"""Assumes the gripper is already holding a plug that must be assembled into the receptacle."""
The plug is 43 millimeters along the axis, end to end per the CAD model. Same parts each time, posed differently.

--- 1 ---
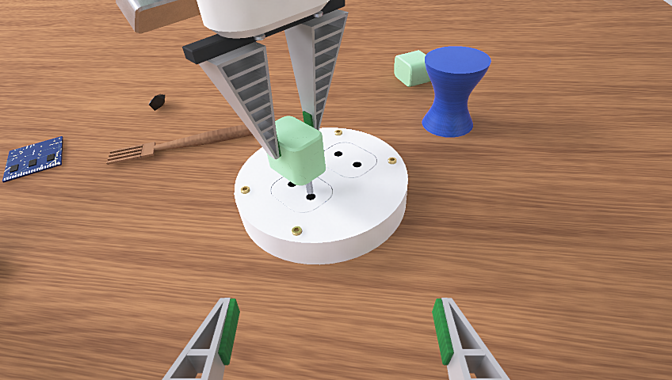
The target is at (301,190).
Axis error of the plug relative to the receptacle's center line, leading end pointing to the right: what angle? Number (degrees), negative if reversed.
0.0
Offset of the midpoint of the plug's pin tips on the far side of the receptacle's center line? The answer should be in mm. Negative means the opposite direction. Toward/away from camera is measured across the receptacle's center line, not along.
0.0
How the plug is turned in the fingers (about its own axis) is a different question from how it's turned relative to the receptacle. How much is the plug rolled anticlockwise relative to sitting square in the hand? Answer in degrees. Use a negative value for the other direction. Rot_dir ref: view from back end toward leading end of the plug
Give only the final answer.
0.0
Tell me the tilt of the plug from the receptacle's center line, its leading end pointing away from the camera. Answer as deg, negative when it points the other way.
0.0
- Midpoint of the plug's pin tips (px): (300,185)
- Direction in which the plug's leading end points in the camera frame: [0.07, 0.73, 0.68]

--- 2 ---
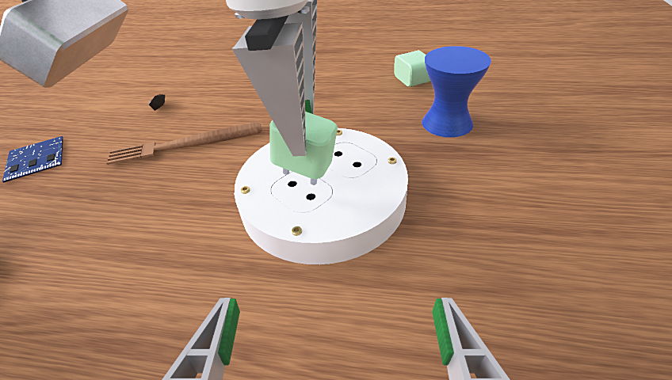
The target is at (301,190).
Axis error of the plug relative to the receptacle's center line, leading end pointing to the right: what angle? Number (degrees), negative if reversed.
-10.1
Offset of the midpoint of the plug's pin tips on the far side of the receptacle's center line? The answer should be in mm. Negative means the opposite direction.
-3.6
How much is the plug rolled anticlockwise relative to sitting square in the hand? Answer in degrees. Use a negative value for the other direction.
-16.0
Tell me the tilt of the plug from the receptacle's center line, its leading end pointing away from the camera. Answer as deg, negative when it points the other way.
7.0
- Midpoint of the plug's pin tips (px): (299,178)
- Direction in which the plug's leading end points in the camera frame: [-0.13, 0.67, 0.73]

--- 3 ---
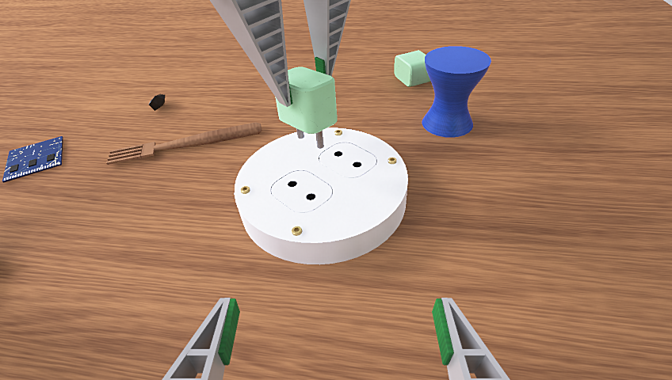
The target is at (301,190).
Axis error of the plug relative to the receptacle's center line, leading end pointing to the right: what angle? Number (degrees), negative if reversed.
-0.9
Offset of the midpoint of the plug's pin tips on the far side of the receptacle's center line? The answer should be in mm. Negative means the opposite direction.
11.8
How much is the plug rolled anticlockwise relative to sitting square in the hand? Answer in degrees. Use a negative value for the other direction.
0.3
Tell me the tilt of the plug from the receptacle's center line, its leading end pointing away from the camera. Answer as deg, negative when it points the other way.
-5.1
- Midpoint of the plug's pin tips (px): (310,142)
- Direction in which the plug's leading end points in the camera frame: [0.06, 0.79, 0.61]
